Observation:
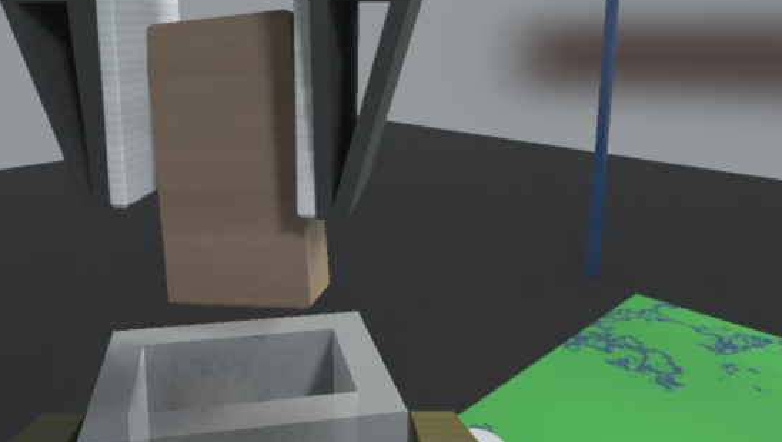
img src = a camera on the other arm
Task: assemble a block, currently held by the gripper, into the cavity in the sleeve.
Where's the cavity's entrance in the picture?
[243, 366]
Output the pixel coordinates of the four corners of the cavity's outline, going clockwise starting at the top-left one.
[143, 344], [333, 328], [357, 391], [127, 414]
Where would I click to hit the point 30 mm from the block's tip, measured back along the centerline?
[229, 44]
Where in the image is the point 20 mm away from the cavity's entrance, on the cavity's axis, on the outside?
[237, 205]
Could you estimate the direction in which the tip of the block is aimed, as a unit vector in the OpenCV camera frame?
[0.07, 0.99, 0.08]
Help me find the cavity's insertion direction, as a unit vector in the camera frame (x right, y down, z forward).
[0.01, 0.98, 0.18]
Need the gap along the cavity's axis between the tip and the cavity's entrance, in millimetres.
8.3 mm
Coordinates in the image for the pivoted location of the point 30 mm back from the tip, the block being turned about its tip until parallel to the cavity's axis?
[242, 43]
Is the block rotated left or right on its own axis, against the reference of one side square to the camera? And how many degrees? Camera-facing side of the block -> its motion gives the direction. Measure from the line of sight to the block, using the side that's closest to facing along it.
left, 24°
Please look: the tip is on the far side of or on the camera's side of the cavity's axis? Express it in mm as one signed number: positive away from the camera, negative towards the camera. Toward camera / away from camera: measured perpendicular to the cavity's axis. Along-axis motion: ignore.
1.1
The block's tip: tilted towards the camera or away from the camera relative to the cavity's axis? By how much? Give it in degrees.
towards, 6°
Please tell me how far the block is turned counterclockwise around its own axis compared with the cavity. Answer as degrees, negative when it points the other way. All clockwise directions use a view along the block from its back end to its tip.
-25
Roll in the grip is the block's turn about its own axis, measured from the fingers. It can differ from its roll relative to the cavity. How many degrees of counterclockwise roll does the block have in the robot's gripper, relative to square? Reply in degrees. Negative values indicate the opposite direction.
-5
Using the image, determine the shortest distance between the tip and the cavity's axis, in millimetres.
1.6 mm
